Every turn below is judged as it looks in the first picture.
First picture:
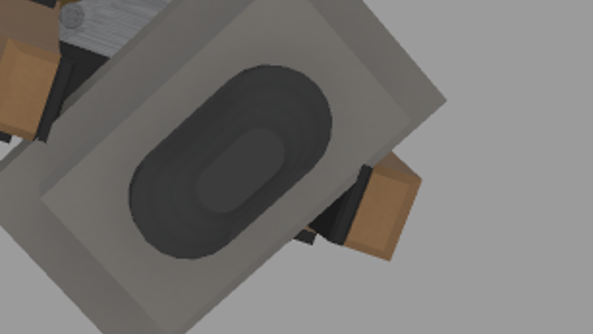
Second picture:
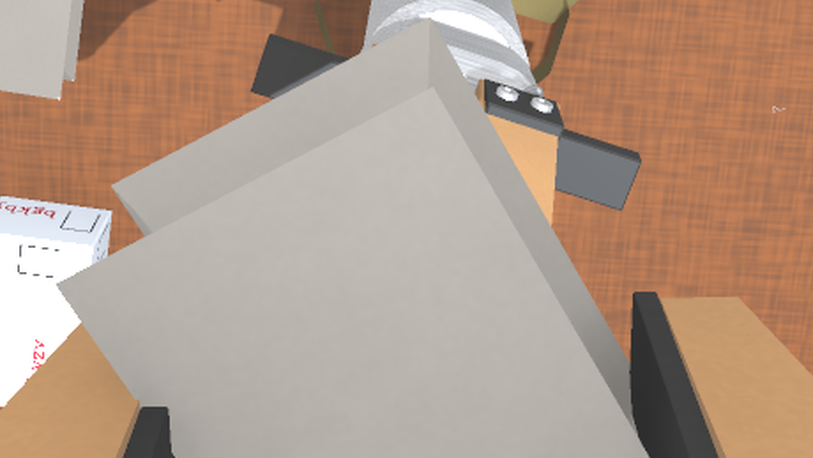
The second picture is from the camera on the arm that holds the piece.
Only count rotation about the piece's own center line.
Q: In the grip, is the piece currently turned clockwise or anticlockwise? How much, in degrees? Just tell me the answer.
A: 29° clockwise

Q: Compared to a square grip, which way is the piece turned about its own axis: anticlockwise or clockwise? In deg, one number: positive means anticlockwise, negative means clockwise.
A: -29
